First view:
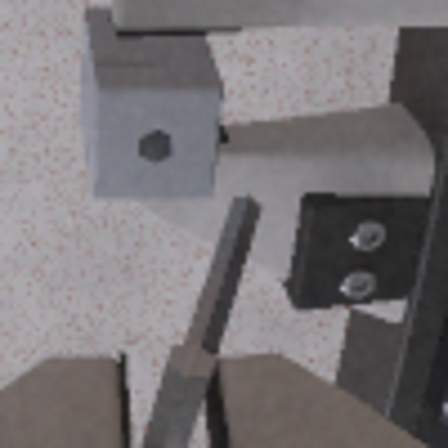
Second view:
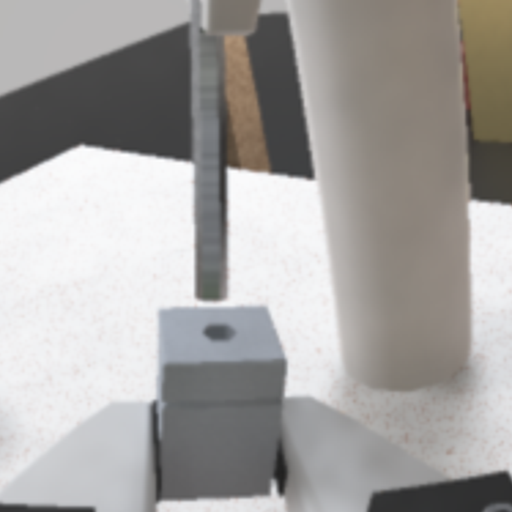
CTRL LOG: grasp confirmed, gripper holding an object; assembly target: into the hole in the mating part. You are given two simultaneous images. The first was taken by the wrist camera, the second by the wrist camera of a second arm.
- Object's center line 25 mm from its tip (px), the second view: (208, 73)
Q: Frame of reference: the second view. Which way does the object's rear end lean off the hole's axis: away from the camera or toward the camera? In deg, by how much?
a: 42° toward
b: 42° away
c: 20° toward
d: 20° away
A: d
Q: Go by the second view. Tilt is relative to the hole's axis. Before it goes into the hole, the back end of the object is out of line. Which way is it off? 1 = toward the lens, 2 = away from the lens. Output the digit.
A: 2
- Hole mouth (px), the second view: (219, 332)
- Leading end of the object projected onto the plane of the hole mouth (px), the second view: (207, 371)
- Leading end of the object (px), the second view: (211, 299)
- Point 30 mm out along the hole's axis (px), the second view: (230, 99)
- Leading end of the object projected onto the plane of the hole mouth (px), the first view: (231, 162)
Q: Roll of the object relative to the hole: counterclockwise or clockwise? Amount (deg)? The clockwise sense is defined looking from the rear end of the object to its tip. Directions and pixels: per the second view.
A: Unclear from this view: probably between 28° clockwise and 4° counterclockwise. A closer look or another angle would help.
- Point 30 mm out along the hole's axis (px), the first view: (193, 309)
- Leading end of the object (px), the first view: (246, 208)
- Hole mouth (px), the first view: (156, 146)
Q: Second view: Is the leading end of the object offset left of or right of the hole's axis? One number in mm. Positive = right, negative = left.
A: -1
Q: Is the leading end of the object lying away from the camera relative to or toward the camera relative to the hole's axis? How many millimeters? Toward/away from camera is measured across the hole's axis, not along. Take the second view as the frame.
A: Toward, 9 mm
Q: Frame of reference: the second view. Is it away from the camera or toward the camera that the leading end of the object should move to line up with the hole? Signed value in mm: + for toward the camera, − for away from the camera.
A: -9
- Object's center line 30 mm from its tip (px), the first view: (187, 387)
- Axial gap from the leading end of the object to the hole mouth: 10 mm
